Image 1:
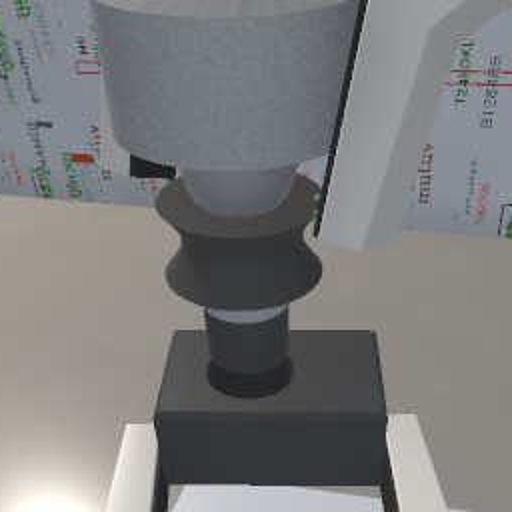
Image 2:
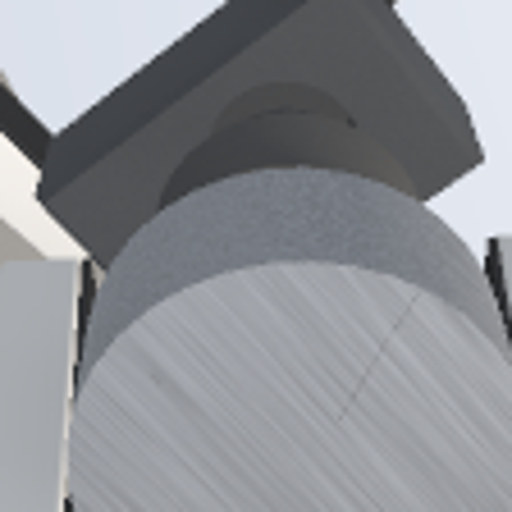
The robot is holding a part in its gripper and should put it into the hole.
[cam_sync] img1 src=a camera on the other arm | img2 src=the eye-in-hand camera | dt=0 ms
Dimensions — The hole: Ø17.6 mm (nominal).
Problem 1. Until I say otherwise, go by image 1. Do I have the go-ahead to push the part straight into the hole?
Yes. It's lined up and straight, so push it straight in.
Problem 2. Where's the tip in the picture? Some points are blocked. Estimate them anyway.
x=248, y=350
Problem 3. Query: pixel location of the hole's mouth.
x=250, y=370
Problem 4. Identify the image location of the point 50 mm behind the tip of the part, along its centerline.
x=232, y=54
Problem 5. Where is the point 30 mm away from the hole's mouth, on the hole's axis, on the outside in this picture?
x=242, y=225
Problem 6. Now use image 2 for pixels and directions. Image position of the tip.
x=285, y=172
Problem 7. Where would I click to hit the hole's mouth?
x=284, y=155
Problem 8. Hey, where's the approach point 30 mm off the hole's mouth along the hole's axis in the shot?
x=290, y=276
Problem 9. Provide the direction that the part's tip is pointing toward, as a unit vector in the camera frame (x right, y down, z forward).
[-0.03, -0.50, 0.86]
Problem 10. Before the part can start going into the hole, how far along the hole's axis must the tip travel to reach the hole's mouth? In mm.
4.8 mm
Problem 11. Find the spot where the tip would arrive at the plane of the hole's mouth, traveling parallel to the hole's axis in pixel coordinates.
x=284, y=154
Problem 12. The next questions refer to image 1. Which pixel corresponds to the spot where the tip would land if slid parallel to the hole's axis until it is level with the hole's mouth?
x=250, y=370
